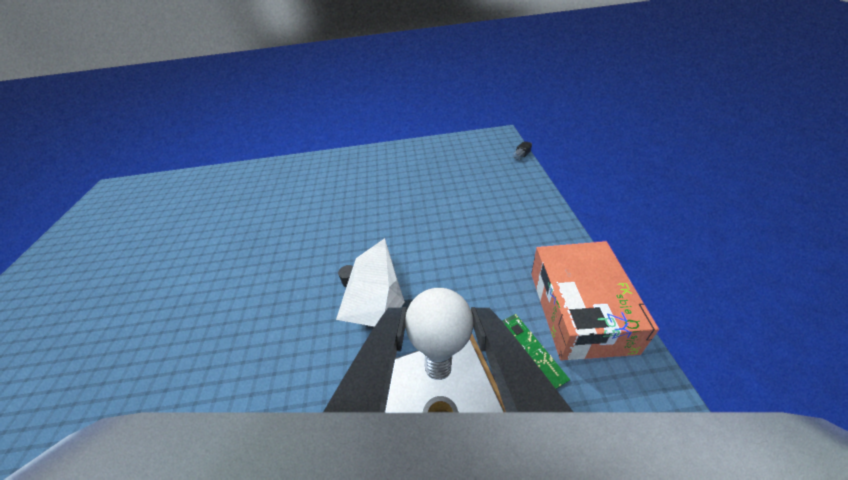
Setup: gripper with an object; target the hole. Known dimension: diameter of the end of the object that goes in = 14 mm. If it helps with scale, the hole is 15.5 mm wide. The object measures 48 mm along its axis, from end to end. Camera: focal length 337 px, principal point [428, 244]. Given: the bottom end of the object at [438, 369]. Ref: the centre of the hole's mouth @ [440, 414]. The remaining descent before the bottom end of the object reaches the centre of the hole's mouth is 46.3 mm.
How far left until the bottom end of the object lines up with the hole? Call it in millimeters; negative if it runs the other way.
2

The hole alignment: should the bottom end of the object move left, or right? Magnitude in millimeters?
2 mm left

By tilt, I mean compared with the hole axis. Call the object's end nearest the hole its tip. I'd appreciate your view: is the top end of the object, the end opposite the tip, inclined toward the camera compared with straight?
No

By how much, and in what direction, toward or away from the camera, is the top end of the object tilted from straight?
13° away from the camera

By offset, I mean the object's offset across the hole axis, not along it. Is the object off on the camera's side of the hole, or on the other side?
the other side

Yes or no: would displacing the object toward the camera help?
Yes
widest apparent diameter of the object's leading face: 26 px
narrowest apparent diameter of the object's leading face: 22 px
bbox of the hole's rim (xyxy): [427, 400, 453, 428]
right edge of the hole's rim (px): [453, 412]
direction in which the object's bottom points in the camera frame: [0.00, 0.86, 0.50]
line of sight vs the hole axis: 19 degrees
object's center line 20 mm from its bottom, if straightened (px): [435, 349]
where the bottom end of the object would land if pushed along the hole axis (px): [442, 404]
